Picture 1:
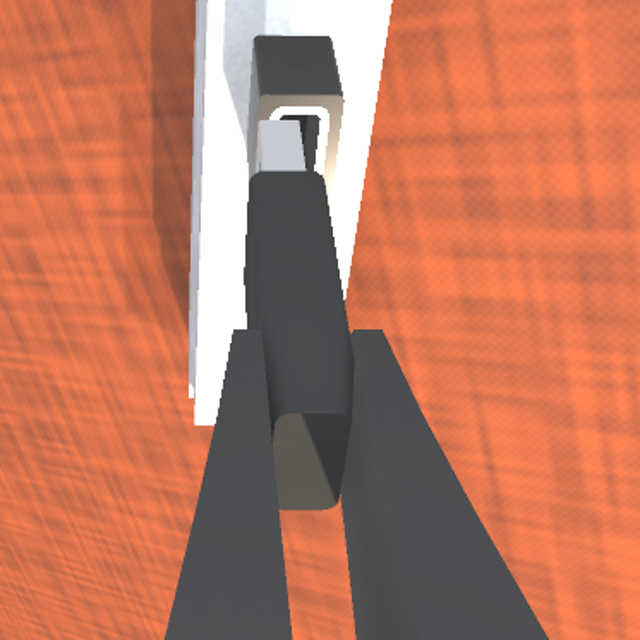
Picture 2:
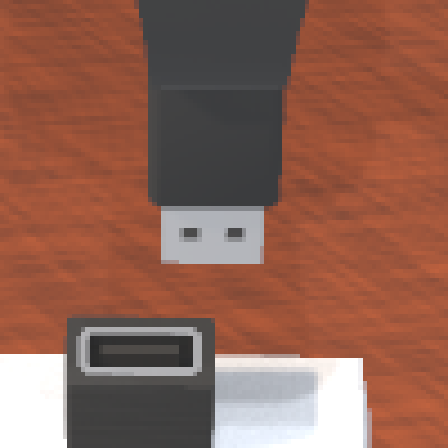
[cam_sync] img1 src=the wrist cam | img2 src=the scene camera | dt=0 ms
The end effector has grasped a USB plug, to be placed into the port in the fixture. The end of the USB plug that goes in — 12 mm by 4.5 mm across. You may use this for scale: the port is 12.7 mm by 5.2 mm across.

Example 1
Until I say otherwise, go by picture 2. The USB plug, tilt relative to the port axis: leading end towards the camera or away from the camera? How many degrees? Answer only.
0°
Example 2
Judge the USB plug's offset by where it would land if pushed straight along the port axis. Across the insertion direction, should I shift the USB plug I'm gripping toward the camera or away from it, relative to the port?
I should shift it toward the camera.
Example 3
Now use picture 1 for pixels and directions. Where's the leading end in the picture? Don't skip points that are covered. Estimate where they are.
x=275, y=165
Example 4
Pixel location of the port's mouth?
x=295, y=158
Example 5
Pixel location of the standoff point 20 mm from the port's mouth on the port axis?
x=308, y=254
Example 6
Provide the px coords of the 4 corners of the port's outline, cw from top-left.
x=279, y=114, x=321, y=114, x=311, y=199, x=272, y=199
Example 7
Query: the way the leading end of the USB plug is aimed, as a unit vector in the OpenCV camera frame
[0.00, -0.71, 0.70]
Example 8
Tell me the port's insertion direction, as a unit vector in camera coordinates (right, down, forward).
[0.00, -0.71, 0.70]
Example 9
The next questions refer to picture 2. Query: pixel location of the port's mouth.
x=140, y=351
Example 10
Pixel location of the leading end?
x=211, y=249
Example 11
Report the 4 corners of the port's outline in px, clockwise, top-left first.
x=88, y=333, x=192, y=335, x=192, y=368, x=87, y=367
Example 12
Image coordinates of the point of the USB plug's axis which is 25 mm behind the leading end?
x=215, y=111
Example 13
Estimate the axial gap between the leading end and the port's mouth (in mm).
14.5 mm
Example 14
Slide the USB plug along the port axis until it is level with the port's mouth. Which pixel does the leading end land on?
x=209, y=325
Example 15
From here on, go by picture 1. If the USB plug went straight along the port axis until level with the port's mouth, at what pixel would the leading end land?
x=268, y=99
